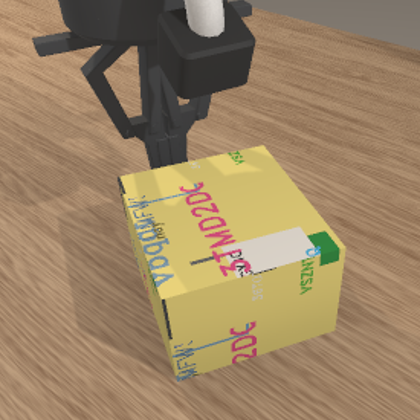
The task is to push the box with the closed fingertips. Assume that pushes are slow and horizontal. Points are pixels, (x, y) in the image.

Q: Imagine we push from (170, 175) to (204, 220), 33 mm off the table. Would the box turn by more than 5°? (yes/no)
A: no
